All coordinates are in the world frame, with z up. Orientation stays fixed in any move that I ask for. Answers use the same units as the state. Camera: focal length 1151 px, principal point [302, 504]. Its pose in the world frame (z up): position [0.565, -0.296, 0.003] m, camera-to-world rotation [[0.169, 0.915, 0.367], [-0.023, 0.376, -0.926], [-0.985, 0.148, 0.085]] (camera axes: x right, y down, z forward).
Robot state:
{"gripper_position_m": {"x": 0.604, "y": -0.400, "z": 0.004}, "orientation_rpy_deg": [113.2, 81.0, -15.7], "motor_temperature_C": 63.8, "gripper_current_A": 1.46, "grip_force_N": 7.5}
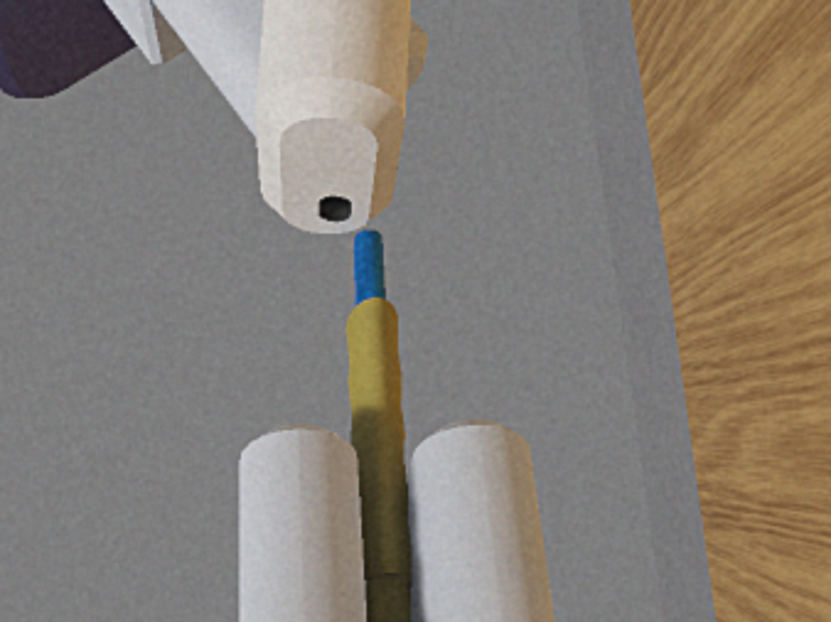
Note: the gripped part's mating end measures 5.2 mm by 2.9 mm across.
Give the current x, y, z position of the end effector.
{"x": 0.604, "y": -0.400, "z": 0.004}
